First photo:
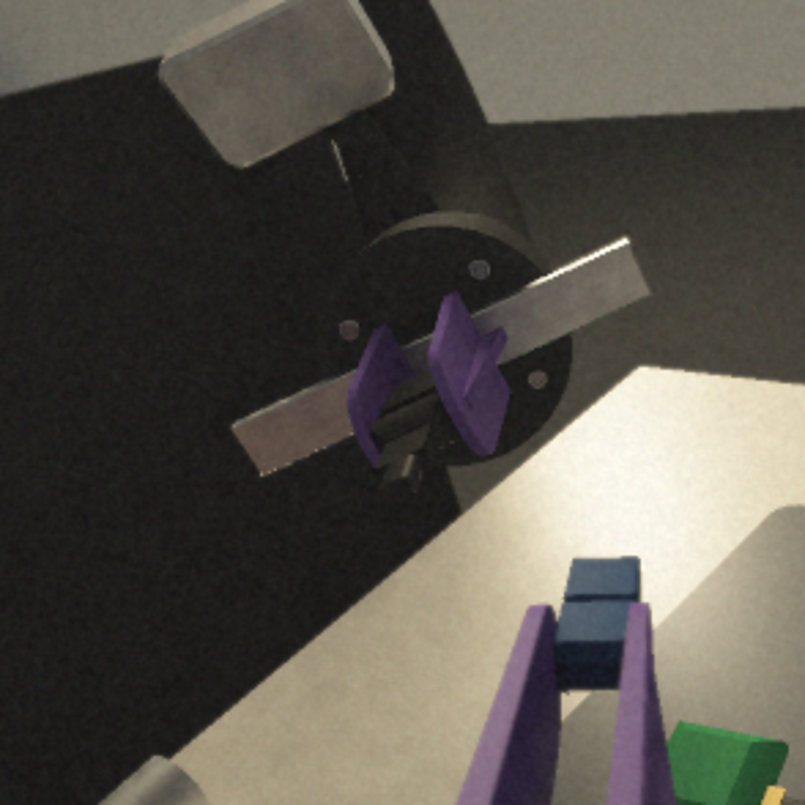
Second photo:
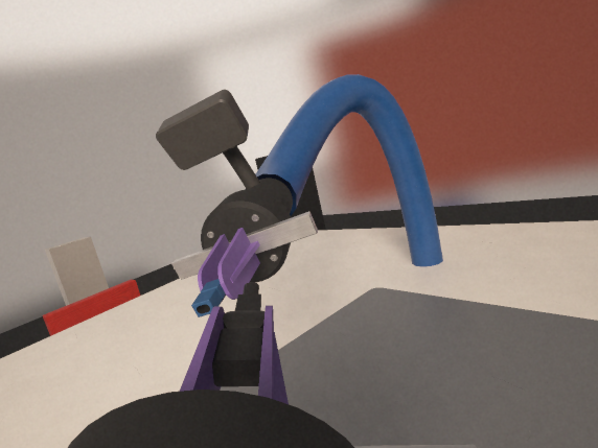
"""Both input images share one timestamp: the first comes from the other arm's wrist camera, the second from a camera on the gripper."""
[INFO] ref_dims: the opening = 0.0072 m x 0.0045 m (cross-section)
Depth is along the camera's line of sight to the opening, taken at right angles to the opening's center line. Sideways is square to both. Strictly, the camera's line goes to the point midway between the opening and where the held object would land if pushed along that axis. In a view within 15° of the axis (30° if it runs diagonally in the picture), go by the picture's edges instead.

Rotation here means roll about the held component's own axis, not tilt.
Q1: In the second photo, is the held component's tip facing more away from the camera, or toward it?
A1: Away
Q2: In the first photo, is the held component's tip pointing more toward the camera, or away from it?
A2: Toward
